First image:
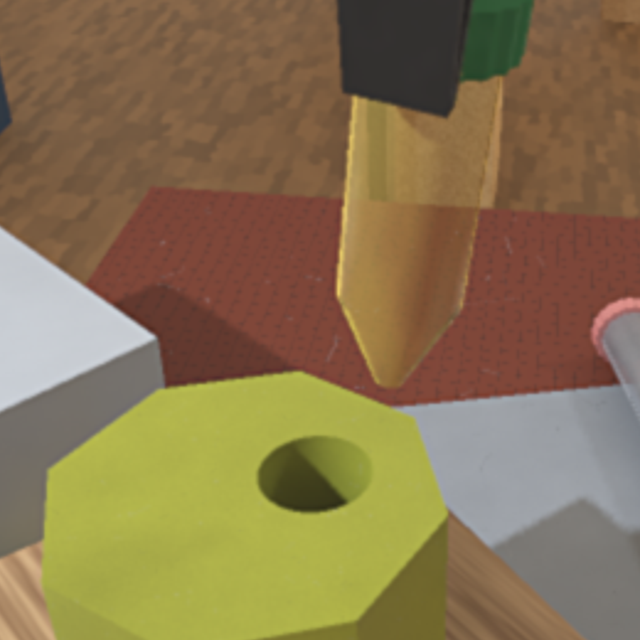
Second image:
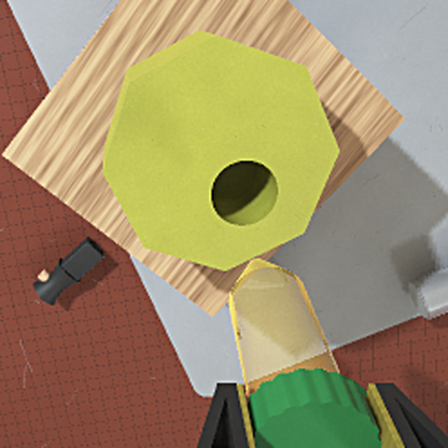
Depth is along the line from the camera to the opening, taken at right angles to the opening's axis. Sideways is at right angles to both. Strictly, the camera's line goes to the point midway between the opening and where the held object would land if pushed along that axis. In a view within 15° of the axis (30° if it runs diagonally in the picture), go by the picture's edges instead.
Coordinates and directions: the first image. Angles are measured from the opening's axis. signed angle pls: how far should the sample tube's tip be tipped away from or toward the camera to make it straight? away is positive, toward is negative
-4.8°
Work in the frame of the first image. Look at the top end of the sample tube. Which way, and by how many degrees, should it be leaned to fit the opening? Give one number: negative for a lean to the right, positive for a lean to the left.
+5.9°
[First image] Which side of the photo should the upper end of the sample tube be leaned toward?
The left.
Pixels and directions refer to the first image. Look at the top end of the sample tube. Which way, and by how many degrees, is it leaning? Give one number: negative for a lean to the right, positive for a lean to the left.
-5.9°
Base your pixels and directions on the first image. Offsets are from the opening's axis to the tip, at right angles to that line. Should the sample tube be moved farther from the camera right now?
Yes
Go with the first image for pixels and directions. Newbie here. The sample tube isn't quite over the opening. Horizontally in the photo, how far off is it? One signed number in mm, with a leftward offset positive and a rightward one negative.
-17 mm
